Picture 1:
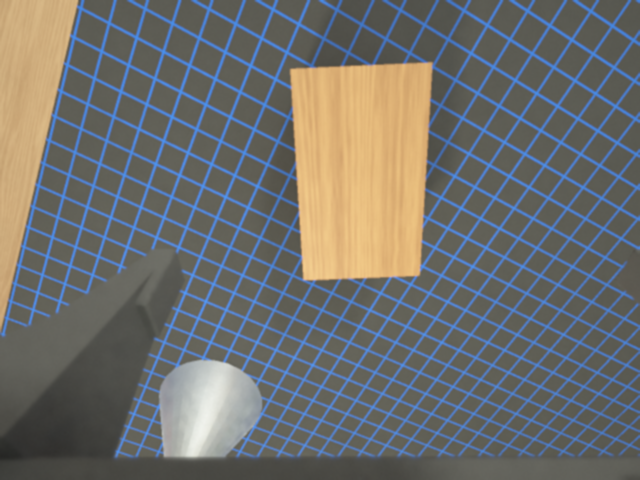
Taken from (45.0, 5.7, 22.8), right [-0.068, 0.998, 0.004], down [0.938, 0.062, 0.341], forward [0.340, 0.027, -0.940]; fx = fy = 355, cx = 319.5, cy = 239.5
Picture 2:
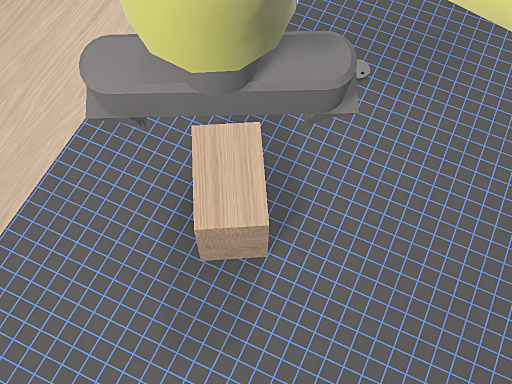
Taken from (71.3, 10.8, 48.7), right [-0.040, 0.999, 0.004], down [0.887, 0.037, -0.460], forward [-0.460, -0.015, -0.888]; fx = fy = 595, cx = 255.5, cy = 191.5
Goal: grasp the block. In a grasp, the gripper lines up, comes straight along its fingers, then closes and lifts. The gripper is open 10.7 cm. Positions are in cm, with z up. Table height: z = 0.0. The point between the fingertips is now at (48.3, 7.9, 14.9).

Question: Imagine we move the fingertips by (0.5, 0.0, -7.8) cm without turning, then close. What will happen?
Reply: The fingers miss it, and close on air.

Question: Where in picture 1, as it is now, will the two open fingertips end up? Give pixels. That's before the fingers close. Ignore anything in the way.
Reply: (245, 205) and (481, 205)

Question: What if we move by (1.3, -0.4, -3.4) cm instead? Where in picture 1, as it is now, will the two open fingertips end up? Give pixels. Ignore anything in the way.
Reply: (208, 259) and (518, 258)

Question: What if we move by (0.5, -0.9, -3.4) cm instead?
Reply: (190, 234) and (510, 234)

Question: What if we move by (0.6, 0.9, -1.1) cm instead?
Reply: (230, 271) and (615, 270)
